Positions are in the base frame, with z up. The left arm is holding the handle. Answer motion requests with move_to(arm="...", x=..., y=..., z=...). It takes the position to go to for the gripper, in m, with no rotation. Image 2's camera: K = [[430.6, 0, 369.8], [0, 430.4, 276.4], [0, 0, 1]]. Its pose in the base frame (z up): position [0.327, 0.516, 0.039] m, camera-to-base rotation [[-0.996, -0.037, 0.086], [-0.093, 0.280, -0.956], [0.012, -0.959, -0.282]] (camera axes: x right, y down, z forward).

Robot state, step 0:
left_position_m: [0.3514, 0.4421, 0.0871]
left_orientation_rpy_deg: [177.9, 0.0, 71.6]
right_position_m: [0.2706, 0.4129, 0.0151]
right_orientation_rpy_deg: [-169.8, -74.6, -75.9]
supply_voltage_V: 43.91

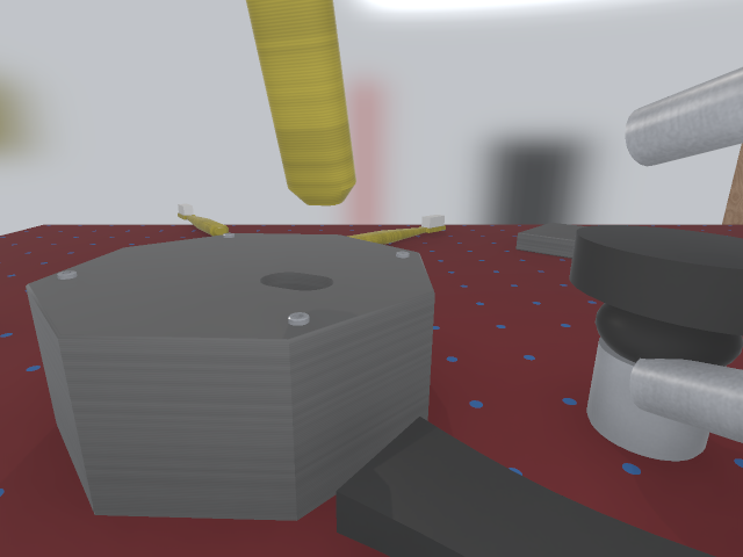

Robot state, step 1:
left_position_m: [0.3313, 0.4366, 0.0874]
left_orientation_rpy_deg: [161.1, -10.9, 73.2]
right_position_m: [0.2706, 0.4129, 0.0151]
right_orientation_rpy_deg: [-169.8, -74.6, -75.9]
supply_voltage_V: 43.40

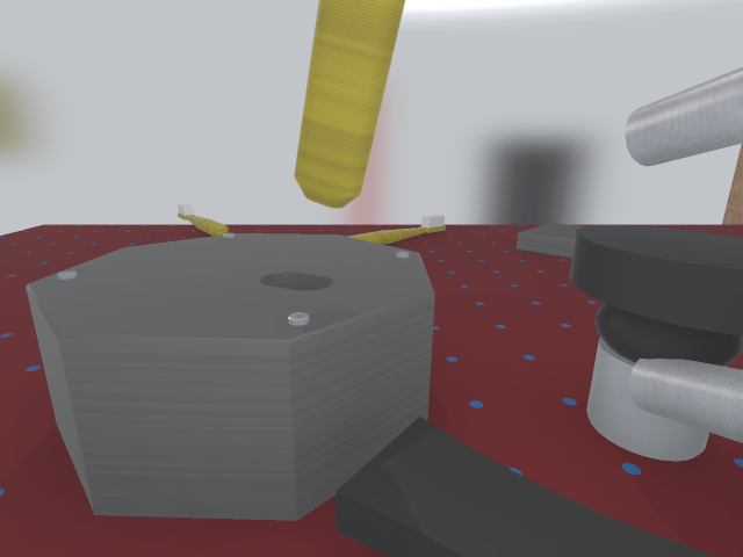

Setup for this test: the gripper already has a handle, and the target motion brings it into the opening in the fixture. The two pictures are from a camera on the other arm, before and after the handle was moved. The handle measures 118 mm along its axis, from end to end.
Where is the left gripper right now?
[0.3313, 0.4366, 0.0874]

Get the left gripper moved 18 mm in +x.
move_to(arm="left", x=0.3493, y=0.4366, z=0.0874)
